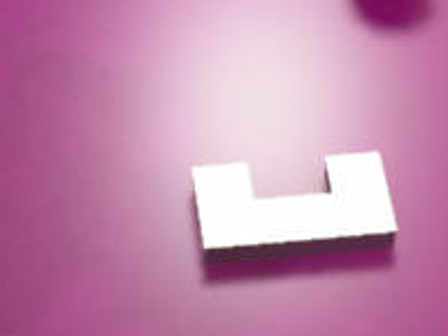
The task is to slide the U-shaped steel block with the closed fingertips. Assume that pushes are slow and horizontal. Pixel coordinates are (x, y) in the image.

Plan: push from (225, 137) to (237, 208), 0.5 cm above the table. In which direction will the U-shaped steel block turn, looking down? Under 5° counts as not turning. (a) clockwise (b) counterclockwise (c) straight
b
